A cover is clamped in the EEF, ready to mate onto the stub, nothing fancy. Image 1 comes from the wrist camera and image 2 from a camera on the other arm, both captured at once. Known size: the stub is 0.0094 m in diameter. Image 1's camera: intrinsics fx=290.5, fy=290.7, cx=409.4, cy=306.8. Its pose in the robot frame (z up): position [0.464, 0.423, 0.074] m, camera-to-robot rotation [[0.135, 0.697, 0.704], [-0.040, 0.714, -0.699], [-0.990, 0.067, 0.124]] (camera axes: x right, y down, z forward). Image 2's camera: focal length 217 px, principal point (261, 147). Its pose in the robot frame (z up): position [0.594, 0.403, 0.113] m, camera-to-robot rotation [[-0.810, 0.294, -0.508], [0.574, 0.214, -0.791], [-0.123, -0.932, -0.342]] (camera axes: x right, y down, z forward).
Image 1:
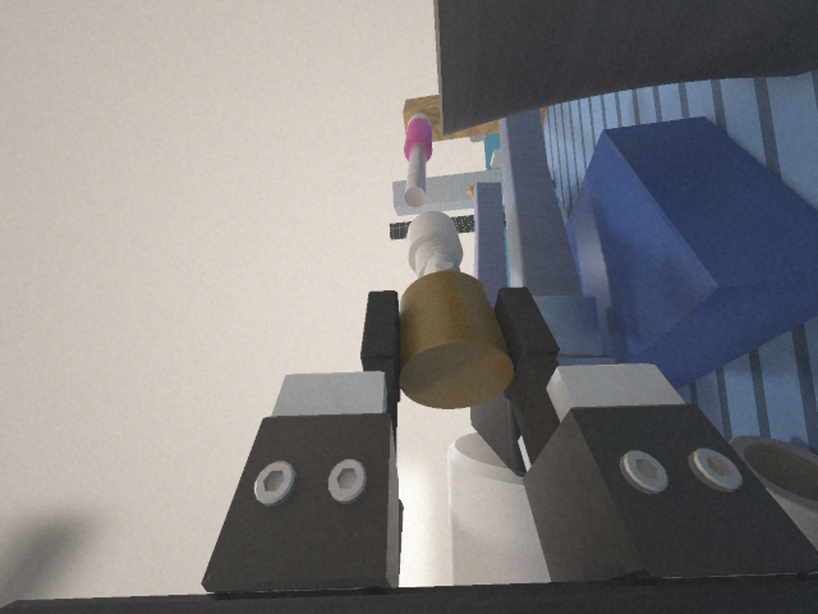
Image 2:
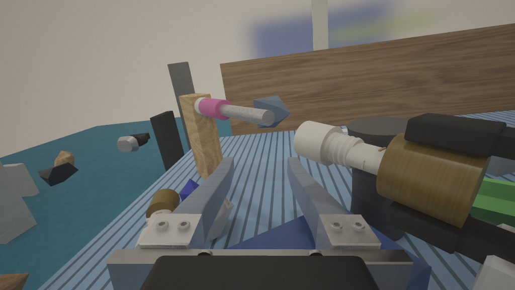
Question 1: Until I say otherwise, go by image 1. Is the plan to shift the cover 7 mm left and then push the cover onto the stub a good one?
Not yet. Tilt the cover's tail end 4° left and 4° farther from the camera, pivoting on its leading end. Then make that move, and slide it straight on.
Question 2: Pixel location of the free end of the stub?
(415, 197)
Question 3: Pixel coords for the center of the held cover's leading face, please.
(431, 234)
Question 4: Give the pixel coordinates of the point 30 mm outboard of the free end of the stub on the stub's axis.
(413, 234)
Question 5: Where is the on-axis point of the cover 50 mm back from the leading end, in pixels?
(448, 336)
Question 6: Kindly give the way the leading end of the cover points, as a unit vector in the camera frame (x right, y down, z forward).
[-0.02, -0.66, 0.75]
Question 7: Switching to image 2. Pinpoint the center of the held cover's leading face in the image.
(305, 138)
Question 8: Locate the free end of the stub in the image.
(268, 118)
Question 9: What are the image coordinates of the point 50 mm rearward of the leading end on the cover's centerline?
(426, 175)
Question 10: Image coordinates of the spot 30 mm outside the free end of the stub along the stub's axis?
(305, 125)
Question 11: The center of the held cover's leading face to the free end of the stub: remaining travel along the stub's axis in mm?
30 mm
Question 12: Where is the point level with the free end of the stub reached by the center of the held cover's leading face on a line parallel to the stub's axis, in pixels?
(268, 129)
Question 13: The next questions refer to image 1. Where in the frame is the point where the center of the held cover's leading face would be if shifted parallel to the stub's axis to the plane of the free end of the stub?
(430, 197)
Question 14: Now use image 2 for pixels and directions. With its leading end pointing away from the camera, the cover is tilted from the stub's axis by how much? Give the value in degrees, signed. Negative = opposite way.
-5
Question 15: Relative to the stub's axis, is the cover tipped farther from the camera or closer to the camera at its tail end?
farther
